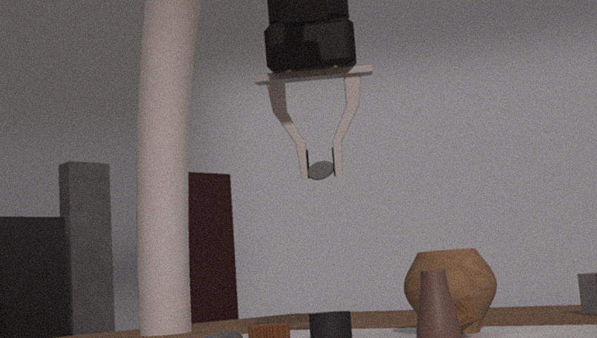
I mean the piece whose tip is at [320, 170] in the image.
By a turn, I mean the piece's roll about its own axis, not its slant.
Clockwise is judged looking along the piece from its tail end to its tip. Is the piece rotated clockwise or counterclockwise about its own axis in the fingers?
Clockwise
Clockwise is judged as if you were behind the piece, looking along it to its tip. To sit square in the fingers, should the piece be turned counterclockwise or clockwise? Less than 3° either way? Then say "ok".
Counterclockwise
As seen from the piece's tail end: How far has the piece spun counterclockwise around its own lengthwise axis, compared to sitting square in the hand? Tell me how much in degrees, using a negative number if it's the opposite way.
-14
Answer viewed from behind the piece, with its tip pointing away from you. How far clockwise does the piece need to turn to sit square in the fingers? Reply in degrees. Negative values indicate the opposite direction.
-14
